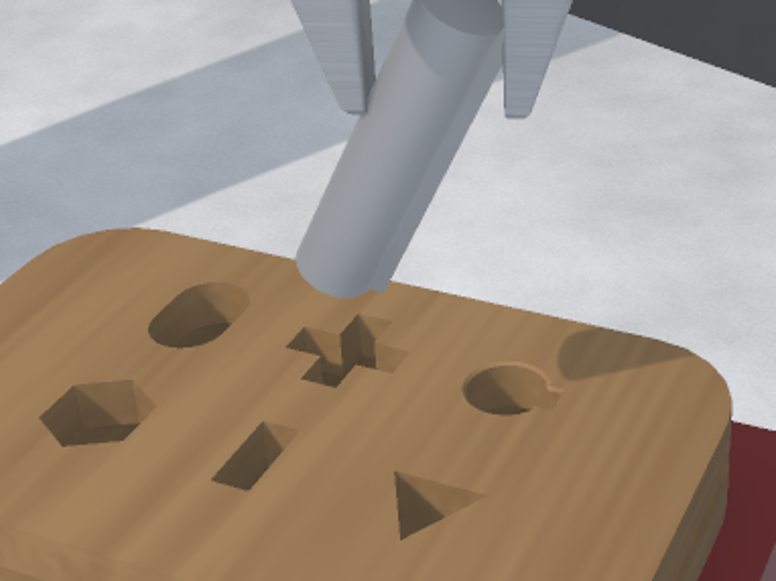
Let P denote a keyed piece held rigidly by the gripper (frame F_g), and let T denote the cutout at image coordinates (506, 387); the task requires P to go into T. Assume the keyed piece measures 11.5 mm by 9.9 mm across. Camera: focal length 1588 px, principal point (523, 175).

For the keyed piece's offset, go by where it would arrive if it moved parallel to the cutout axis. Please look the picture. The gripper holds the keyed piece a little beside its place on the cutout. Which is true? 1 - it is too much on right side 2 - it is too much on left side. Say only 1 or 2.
2

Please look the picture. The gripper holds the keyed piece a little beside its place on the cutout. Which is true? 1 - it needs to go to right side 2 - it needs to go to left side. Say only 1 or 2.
1

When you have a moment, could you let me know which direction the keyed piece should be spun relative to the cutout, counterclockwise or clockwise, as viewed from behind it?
Clockwise

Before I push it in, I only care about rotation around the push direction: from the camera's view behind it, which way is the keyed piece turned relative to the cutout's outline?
Counterclockwise

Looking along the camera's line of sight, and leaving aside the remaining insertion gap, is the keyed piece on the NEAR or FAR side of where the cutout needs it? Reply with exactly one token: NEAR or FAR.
NEAR

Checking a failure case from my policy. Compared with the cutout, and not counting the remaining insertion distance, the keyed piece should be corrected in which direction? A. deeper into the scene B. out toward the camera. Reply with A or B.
A

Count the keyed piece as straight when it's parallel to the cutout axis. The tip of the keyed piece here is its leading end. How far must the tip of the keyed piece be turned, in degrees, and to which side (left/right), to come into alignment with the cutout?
23 degrees, right

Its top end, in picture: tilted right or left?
right

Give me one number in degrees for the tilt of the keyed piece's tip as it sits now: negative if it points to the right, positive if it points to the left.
+23°

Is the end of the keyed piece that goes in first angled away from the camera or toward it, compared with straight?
away

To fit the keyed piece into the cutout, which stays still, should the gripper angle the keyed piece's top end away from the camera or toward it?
Angle the top end 13 degrees away from the camera.
